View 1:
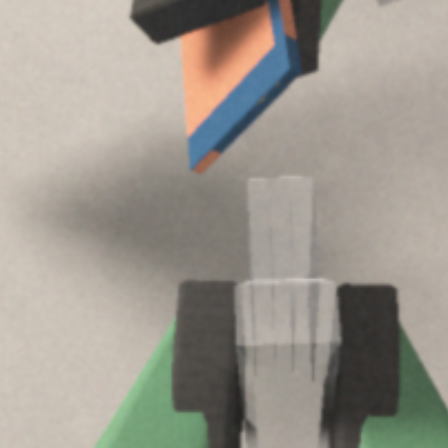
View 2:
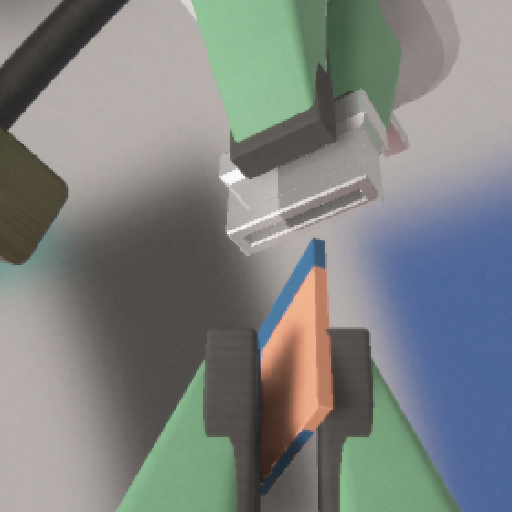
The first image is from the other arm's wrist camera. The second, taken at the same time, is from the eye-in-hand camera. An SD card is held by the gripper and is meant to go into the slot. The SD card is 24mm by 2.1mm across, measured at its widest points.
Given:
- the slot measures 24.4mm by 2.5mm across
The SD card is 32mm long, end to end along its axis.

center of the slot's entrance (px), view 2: [303, 219]

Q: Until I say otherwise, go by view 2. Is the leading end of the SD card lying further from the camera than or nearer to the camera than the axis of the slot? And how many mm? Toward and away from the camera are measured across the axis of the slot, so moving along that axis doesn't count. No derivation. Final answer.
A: nearer, 3.8 mm

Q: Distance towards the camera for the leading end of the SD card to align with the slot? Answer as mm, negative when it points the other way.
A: -3.8
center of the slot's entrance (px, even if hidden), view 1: [280, 245]
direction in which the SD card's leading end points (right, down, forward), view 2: [0.00, -0.74, 0.68]
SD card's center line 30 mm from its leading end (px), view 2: [289, 442]

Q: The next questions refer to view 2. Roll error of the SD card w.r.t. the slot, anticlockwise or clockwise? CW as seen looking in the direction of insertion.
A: anticlockwise
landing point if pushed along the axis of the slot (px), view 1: [245, 244]
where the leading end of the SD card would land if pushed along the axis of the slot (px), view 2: [289, 204]
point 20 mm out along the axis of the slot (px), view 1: [275, 124]
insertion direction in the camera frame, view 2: [0.00, -0.79, 0.62]

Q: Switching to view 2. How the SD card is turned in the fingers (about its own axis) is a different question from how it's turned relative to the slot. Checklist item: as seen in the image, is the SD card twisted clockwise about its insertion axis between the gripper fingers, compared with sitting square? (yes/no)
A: Yes

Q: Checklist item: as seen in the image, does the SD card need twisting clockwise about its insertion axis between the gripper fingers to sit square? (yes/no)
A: No
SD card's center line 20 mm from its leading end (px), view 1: [231, 26]
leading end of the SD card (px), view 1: [243, 125]
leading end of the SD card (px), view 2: [289, 287]

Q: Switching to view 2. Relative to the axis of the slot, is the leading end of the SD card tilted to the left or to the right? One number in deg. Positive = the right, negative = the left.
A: 0
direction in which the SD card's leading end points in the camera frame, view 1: [0.11, 0.84, -0.54]

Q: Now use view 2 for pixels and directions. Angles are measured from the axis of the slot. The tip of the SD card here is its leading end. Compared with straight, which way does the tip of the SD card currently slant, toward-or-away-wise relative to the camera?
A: Away from the camera

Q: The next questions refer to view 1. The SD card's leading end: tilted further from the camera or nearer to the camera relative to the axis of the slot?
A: nearer

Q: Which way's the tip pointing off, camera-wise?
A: Toward the camera.

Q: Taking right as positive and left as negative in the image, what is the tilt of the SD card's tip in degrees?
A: 4°

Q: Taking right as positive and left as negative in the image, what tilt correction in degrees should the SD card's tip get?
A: -4°
